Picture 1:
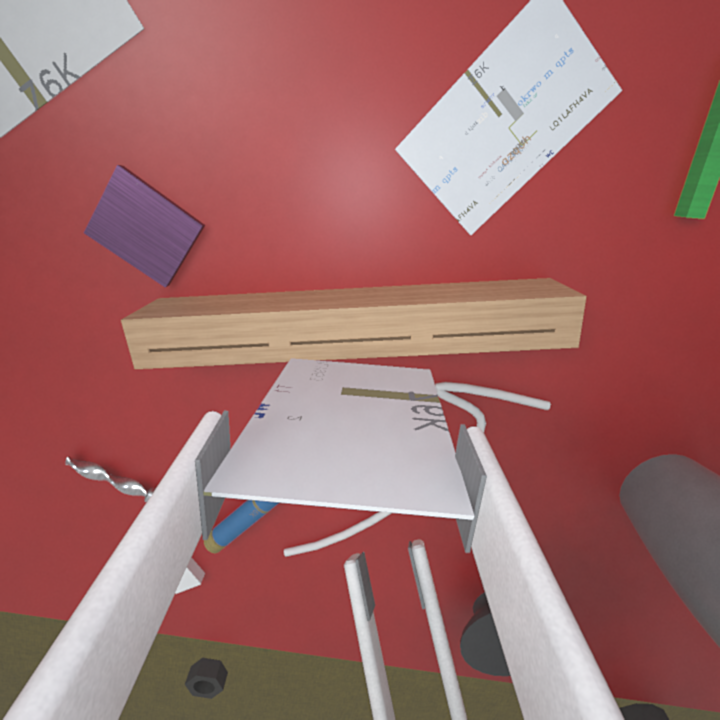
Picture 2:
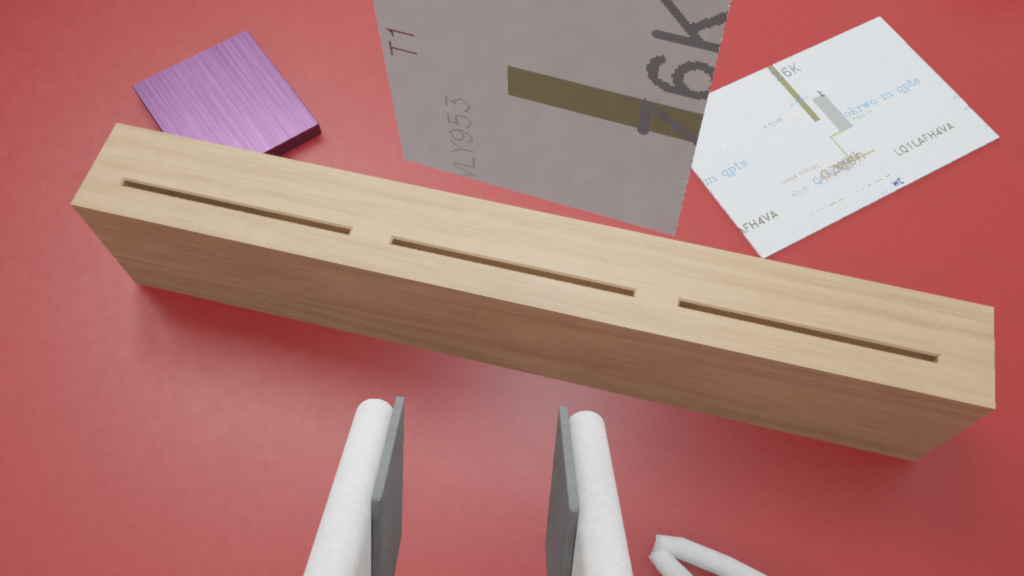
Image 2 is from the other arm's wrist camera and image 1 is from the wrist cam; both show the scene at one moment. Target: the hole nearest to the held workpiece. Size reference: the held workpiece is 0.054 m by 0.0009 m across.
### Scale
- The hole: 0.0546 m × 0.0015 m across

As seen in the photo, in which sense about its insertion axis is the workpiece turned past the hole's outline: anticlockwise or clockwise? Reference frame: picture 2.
clockwise
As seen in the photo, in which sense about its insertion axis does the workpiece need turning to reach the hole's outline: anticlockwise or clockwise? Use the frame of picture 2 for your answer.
anticlockwise
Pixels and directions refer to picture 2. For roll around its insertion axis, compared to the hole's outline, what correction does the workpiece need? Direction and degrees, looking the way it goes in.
Counterclockwise 7°
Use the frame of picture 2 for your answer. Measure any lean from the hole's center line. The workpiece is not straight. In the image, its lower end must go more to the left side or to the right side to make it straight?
left
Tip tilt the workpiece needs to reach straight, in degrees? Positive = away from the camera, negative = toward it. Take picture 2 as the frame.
+5°
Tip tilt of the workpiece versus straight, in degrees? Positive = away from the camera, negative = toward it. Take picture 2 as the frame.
-5°
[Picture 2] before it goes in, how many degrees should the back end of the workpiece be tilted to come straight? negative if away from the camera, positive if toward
+5°
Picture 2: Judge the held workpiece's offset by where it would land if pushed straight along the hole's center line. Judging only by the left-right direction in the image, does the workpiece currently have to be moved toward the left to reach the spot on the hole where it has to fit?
Yes
